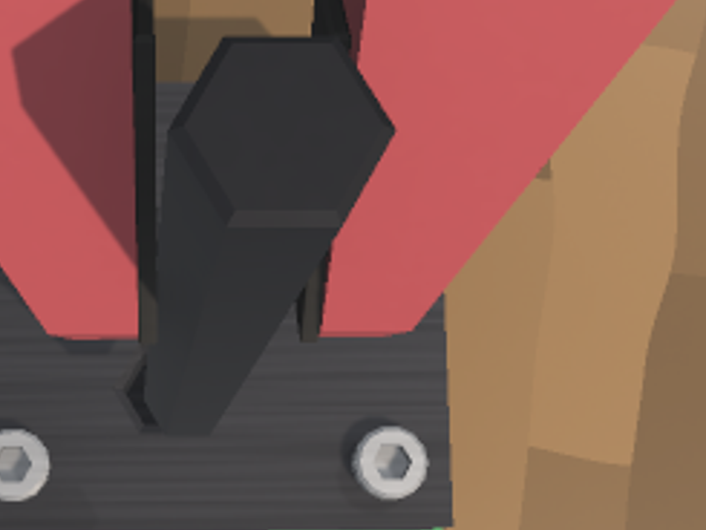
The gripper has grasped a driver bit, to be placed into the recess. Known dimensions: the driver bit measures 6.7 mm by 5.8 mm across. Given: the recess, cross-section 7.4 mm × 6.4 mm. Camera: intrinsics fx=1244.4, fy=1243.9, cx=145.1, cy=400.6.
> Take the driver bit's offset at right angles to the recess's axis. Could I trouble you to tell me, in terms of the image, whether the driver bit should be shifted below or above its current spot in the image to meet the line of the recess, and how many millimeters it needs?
Above, 3 mm

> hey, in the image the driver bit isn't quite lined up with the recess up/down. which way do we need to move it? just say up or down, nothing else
up

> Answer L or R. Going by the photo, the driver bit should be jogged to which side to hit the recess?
L

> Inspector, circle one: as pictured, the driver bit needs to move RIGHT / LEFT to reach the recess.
Left

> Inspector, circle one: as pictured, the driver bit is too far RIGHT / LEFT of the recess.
Right
